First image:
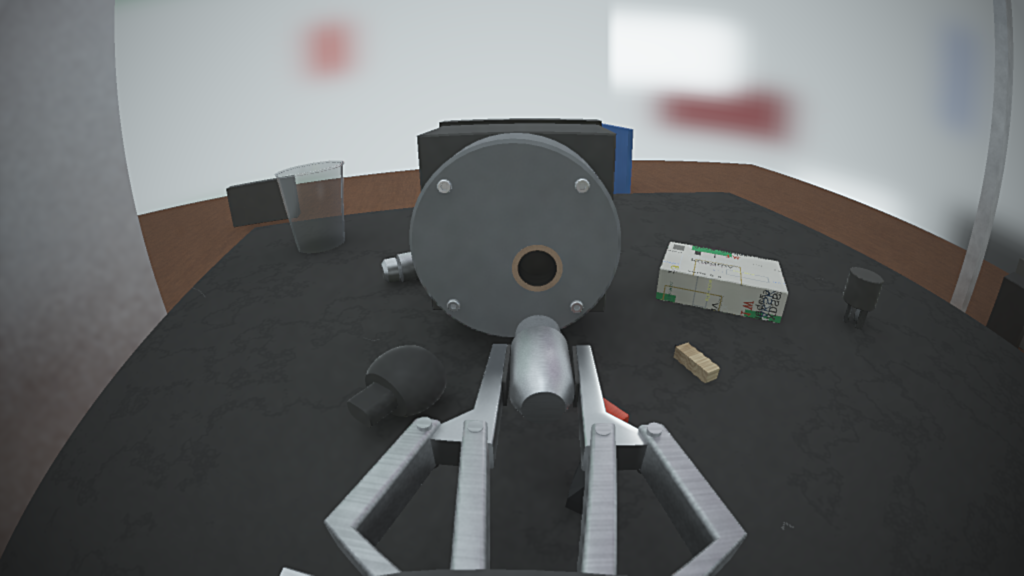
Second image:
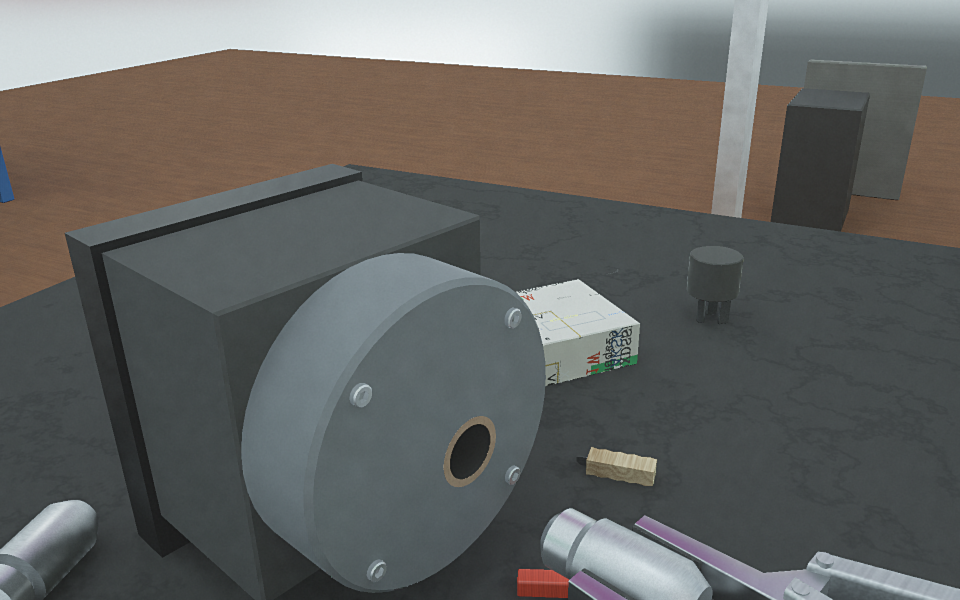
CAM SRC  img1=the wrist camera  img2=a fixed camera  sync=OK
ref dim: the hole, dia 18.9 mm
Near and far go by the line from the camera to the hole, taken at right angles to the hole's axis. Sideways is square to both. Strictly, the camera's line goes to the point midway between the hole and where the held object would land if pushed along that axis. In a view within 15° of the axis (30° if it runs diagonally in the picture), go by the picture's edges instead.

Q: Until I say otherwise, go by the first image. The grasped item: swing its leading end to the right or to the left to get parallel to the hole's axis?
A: right

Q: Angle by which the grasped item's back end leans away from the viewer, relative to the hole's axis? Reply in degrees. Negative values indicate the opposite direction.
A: 0.1

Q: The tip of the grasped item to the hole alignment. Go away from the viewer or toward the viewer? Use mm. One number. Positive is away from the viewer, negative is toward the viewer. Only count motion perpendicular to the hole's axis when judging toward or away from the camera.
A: -14.1

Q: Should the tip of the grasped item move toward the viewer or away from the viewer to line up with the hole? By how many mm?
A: 14.1 mm toward

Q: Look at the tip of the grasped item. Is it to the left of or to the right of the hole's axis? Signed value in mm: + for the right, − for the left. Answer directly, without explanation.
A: 0.1

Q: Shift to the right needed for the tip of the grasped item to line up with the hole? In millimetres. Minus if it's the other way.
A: -0.1
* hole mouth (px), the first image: [537, 268]
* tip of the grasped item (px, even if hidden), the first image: [537, 331]
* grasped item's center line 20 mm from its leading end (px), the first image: [539, 358]
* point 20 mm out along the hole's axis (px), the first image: [537, 286]
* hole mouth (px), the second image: [470, 451]
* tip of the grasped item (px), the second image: [553, 533]
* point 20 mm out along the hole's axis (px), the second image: [518, 477]
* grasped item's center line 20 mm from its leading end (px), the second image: [609, 564]
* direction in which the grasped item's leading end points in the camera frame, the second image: [-0.76, -0.26, 0.59]
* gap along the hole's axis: 33.6 mm
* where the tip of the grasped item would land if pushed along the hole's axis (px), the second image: [471, 487]
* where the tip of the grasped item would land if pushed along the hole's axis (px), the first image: [537, 295]

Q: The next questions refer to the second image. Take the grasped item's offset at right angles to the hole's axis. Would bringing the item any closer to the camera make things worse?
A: No

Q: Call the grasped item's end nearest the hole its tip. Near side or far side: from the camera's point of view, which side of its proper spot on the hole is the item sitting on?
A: Far side
